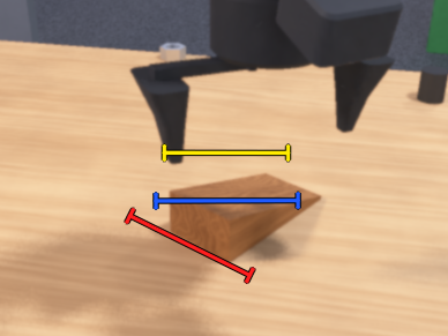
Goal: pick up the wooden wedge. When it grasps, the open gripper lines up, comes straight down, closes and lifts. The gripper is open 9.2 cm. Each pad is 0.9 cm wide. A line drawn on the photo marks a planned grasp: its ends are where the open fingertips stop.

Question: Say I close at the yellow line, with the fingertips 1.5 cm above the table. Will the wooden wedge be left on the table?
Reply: Yes
